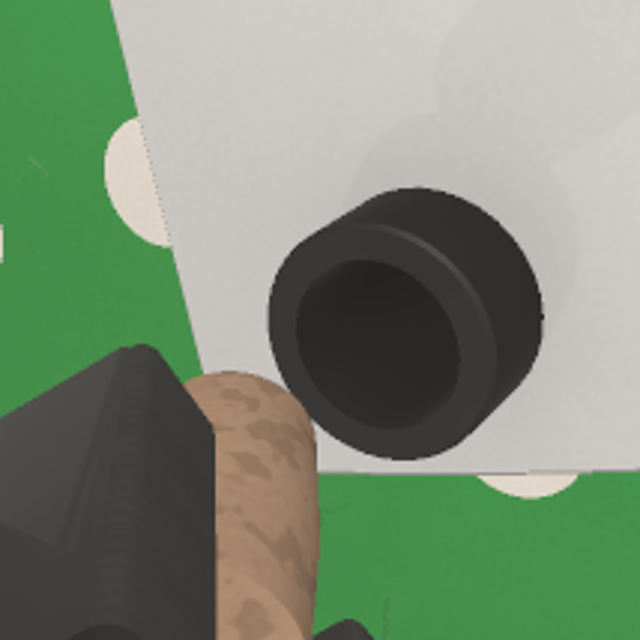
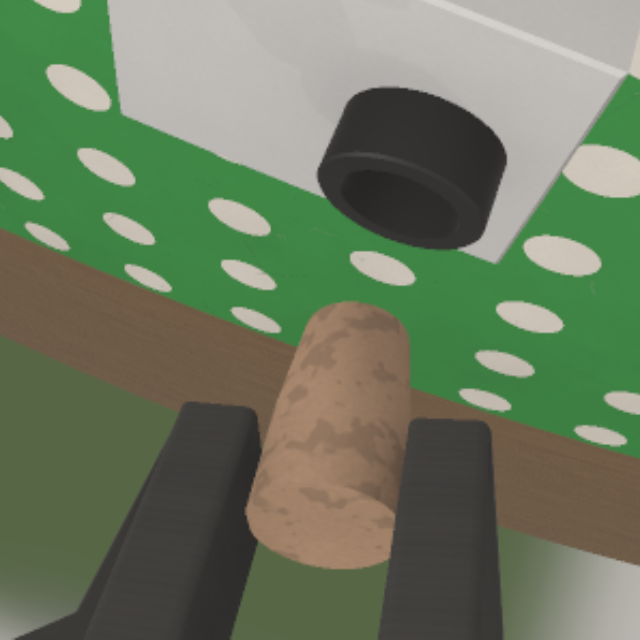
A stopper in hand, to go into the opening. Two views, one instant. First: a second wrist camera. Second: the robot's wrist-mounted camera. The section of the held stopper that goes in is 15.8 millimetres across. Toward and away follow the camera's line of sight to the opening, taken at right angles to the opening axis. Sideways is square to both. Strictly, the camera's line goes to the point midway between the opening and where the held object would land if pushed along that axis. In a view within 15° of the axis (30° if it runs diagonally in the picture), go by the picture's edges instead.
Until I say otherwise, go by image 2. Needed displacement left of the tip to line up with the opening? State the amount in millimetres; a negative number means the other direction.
1.1
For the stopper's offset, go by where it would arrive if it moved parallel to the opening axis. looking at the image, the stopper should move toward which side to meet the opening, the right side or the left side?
the left side
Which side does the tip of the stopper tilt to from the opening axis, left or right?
left
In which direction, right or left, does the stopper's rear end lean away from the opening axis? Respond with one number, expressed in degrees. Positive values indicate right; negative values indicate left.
8
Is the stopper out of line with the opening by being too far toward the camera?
No
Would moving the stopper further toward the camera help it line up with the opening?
Yes
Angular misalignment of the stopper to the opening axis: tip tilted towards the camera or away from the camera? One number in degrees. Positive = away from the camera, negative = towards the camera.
25
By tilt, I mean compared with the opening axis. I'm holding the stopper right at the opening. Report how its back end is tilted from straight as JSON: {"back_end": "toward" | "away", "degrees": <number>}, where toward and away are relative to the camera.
{"back_end": "toward", "degrees": 25}
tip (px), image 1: [233, 442]
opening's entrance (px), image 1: [375, 346]
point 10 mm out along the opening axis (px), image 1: [315, 391]
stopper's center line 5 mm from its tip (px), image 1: [225, 474]
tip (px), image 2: [357, 339]
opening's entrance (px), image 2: [398, 205]
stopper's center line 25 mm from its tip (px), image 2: [328, 504]
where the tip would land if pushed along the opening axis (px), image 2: [403, 219]
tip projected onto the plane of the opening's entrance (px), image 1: [346, 359]
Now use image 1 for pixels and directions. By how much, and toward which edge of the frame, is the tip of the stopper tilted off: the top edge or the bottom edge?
19° toward the top edge
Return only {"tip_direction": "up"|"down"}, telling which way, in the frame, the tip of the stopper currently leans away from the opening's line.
{"tip_direction": "up"}
